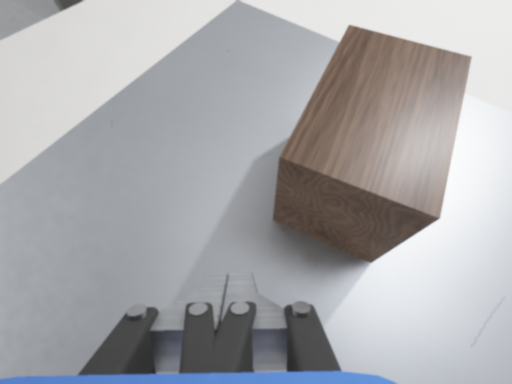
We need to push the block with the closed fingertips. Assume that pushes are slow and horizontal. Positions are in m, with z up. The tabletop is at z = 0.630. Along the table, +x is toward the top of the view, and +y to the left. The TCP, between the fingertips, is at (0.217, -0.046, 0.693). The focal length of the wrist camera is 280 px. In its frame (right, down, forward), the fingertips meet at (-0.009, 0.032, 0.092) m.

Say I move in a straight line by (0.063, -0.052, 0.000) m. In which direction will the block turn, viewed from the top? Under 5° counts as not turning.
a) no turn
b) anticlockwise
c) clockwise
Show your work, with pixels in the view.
The push goes from (229, 289) to (357, 135).
In the view, it goes mostly up.
The center of mass is at (360, 147). Projected to the push's height, it's at (381, 109).
The push's line passes through the center of mass.
Pushing up, through the center of mass, slides it with almost no turn.
Answer: a

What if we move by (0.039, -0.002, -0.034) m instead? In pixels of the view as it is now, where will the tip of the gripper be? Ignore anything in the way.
(242, 216)

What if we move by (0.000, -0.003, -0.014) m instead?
(240, 294)
